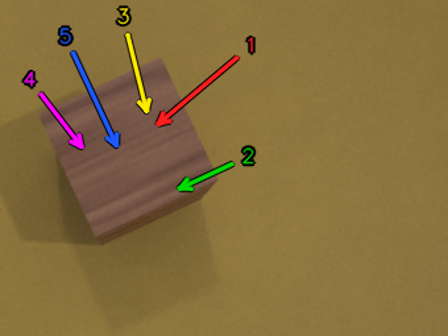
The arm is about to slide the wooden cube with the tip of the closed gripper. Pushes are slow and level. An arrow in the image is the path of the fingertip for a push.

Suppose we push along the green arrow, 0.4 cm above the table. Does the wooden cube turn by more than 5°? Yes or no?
Yes
